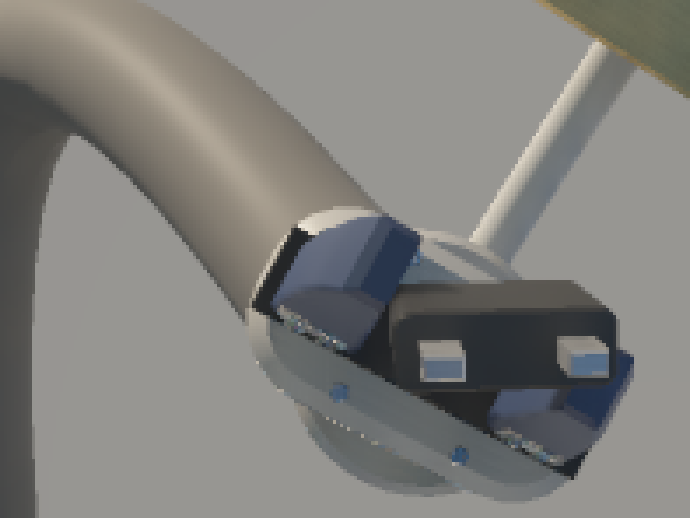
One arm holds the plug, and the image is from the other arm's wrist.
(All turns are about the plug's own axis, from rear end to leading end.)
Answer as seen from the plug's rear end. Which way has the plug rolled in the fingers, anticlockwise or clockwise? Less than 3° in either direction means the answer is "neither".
Clockwise

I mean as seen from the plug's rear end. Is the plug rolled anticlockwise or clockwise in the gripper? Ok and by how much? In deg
Clockwise, 30.7°

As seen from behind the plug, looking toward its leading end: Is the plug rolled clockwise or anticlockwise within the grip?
Clockwise
